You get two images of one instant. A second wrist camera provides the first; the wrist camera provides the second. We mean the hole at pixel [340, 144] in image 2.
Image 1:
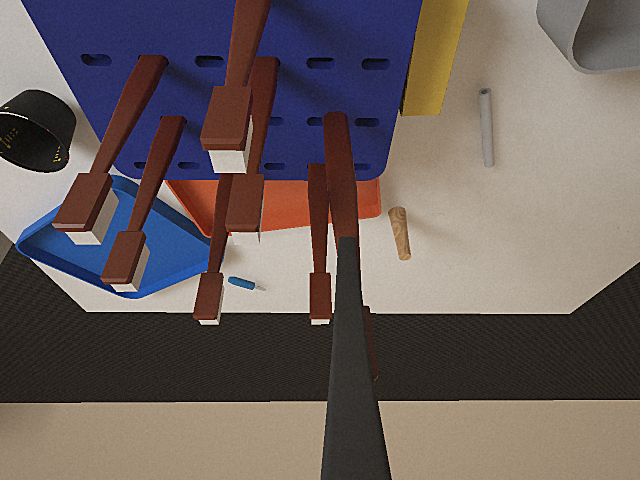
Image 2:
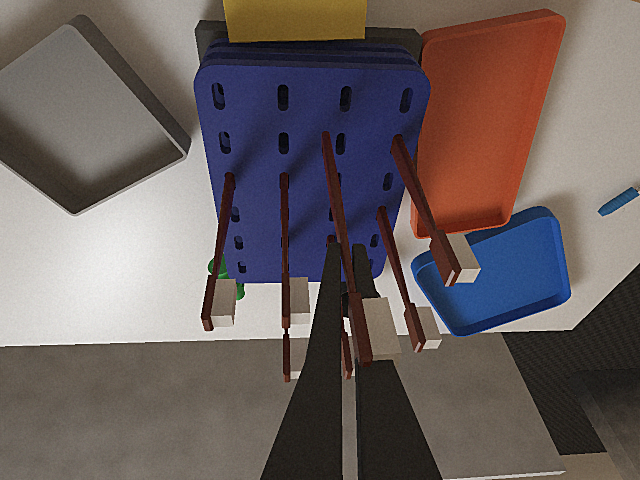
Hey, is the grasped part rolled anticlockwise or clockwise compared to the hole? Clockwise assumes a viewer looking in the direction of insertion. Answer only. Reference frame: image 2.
anticlockwise

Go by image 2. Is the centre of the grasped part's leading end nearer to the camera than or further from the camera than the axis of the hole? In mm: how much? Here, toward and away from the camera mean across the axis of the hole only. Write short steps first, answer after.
Image 2: leading end at (325,138), hole at (340,144)
Image 1: leading end at (334,113), hole at (319,121)
Let g be the gap along the axis, d the offset away from image 2's camera, and s the offset to the right in image 2
s ≈ -8.6 mm
In image 2 it looks -5.3 mm out along the axis: 0.52 g + 0.86 d + 0.03 s = -5.3
In image 1 it looks 8.5 mm across the axis (right is positive): -0.98 d + 0.21 s = 8.5
Solving: g = 7.7 mm, d = -10.5 mm
Answer: nearer, 10.5 mm

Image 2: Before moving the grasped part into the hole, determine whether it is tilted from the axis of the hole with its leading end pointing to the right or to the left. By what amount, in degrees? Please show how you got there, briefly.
Leading end at (325,138)
50 mm back along its center line: (333,188)
If it were straight, that would be at (333,190)
The difference has a component of 0.5 px to the right
At about 2.05 px/mm, that's 0.5 / 2.05 = 0.2 mm
Its rear end leans asin(0.2 / 50) = 0° that way
Answer: 0°

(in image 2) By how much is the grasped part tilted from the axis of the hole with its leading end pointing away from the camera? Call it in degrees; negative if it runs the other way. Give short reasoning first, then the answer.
If it were straight, the grasped part would be seen about 30° from end-on
It's seen about 29° from end-on
Its rear end leans 30 - 29 = 1° nearer to the camera, so its leading end points further from the camera
Answer: 1

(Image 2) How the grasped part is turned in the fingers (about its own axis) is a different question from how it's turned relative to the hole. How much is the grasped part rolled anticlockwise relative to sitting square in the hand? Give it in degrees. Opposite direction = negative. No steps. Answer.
2
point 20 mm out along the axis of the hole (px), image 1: (319,143)
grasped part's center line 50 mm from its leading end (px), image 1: (340,177)
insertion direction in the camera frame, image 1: [-0.01, -0.80, 0.59]
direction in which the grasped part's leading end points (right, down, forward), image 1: [-0.04, -0.80, 0.60]
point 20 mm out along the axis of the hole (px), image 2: (344,162)
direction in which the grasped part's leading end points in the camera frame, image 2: [-0.08, -0.69, 0.72]
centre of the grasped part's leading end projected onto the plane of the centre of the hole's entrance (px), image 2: (324,132)
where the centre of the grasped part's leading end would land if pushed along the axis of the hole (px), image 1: (334,105)
